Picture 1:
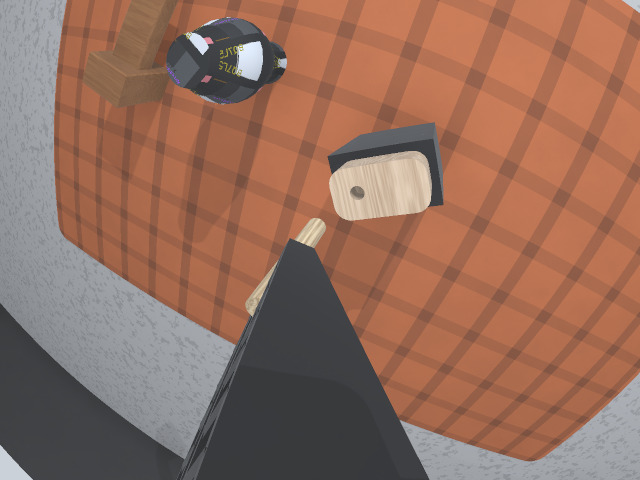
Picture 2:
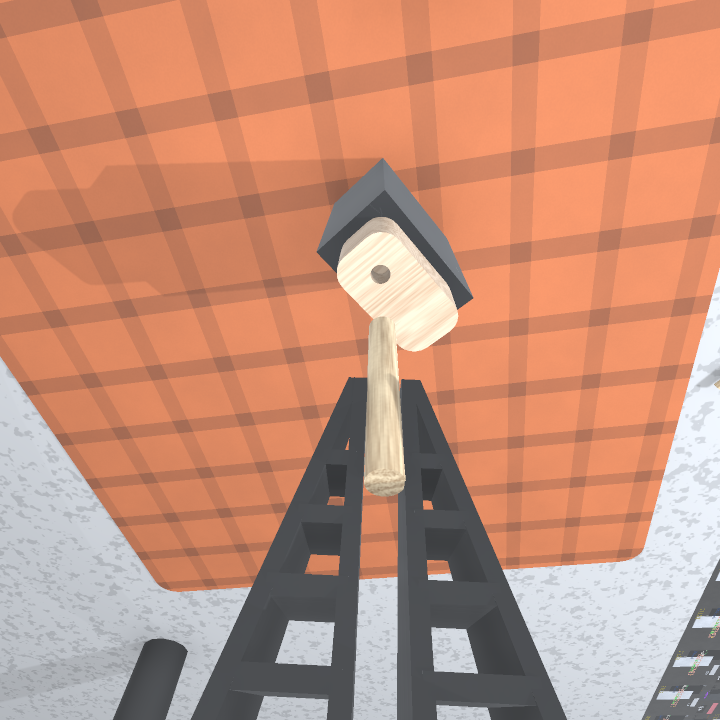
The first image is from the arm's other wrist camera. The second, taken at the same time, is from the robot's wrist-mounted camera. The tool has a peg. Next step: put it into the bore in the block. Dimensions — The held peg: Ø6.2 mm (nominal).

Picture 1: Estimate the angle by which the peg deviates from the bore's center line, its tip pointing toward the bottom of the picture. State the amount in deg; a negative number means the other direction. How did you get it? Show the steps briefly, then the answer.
Tip at (316, 226)
10 mm back along its center line: (307, 239)
If it were straight, that would be at (306, 239)
The difference has a component of 0.5 px toward the bottom of the picture
At about 2.99 px/mm, that's 0.5 / 2.99 = 0.2 mm
Its rear end leans asin(0.2 / 10) = 1° that way, so its tip points toward the top of the picture
Final answer: -1
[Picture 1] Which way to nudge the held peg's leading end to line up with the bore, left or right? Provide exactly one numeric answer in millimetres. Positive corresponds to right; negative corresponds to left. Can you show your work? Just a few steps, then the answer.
Tip at (316, 226), bore at (357, 193)
Gap along the axis ≈ 44.9 mm
Pushed straight in, it lands at (349, 188)
Its miss has a component of 7.8 px left
Scale that way ≈ 2.23 px/mm
Offset = 7.8 / 2.23 = 3.5 mm
Final answer: 3.5
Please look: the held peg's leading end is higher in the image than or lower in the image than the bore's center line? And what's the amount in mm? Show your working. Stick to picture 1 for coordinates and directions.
Tip at (316, 226), bore at (357, 193)
Gap along the axis ≈ 44.9 mm
Pushed straight in, it lands at (349, 188)
Its miss has a component of 4.3 px toward the top of the picture
Scale that way ≈ 2.17 px/mm
Offset = 4.3 / 2.17 = 2.0 mm
Final answer: Higher, 2.0 mm
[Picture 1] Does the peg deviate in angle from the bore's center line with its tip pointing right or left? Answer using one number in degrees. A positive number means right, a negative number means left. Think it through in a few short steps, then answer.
Tip at (316, 226)
10 mm back along its center line: (307, 239)
If it were straight, that would be at (306, 239)
The difference has a component of 1.1 px right
At about 3.13 px/mm, that's 1.1 / 3.13 = 0.4 mm
Its rear end leans asin(0.4 / 10) = 2° that way, so its tip points left
Final answer: -2
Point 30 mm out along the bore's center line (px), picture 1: (339, 217)
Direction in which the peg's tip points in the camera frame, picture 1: [0.26, -0.44, 0.86]
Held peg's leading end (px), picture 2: (382, 328)
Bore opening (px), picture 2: (380, 274)
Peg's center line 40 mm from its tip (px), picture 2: (384, 454)
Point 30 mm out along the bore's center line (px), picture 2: (380, 315)
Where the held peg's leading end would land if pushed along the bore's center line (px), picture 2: (381, 262)
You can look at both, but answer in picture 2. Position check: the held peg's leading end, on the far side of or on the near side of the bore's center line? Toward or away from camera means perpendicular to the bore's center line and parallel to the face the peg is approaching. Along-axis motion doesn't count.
Near side
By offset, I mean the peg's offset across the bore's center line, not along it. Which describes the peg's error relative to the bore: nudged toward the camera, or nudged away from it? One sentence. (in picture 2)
It's nudged toward the camera.
